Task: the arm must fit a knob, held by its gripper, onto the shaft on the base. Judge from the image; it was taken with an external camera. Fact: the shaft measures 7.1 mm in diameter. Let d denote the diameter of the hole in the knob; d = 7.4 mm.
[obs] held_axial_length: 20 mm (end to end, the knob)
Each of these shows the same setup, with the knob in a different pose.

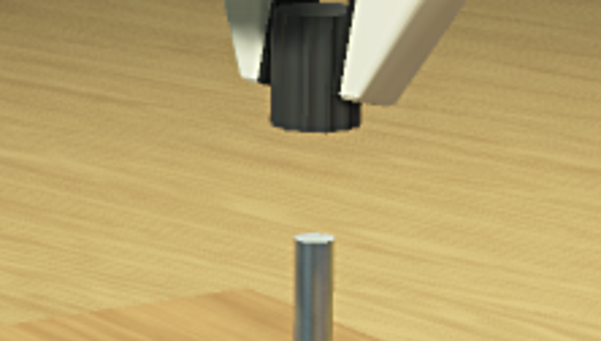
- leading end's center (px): (315, 124)
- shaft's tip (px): (314, 237)
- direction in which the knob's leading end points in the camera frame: [-0.01, 0.93, 0.37]

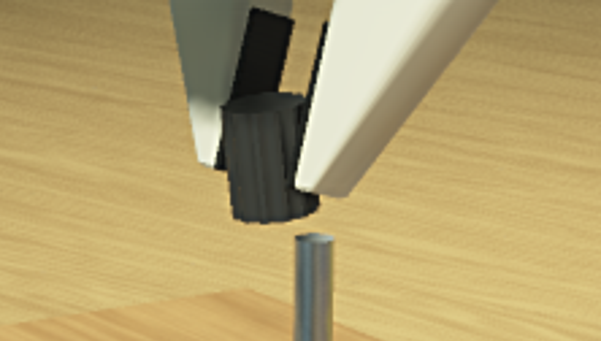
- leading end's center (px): (276, 211)
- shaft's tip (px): (314, 237)
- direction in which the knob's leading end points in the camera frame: [0.11, 0.91, 0.40]

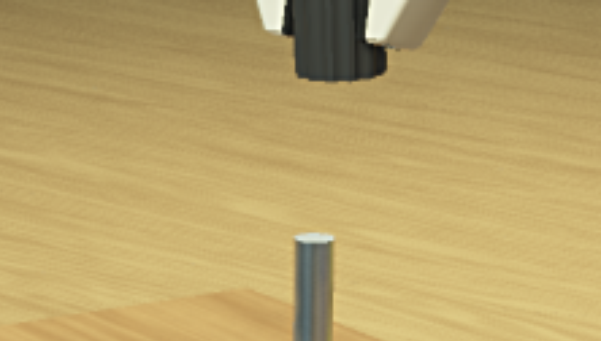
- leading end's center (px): (340, 72)
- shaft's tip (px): (314, 237)
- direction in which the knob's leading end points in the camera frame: [0.05, 0.91, 0.41]

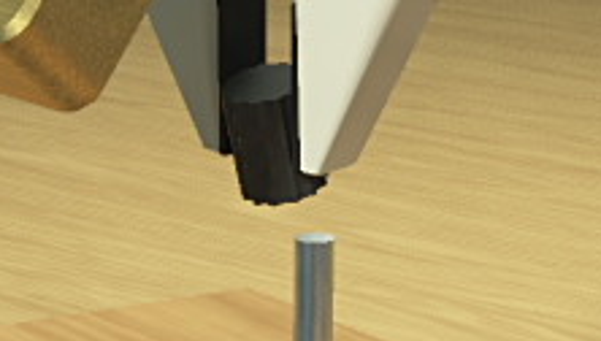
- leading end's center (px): (284, 184)
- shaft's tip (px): (314, 237)
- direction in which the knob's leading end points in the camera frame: [0.19, 0.80, 0.57]

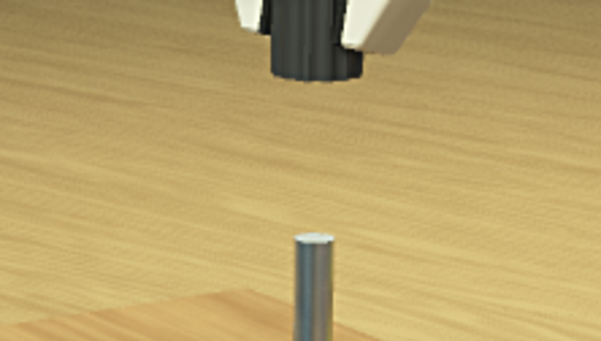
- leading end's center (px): (317, 74)
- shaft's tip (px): (314, 237)
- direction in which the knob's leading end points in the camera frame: [0.00, 0.93, 0.37]

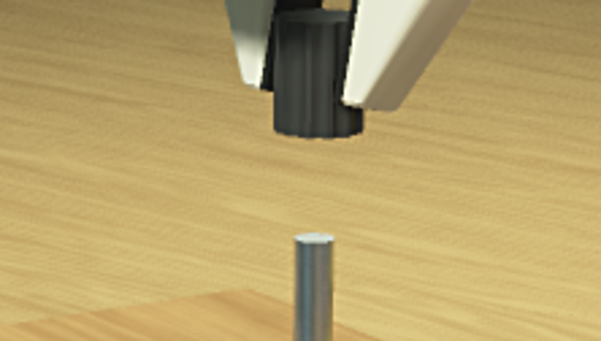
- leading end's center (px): (318, 130)
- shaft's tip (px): (314, 237)
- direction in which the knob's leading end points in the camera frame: [0.00, 0.93, 0.37]

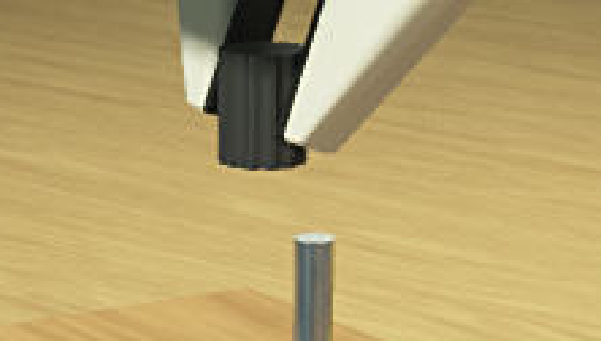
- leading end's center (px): (262, 161)
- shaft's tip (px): (314, 237)
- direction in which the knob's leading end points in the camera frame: [0.00, 0.93, 0.37]
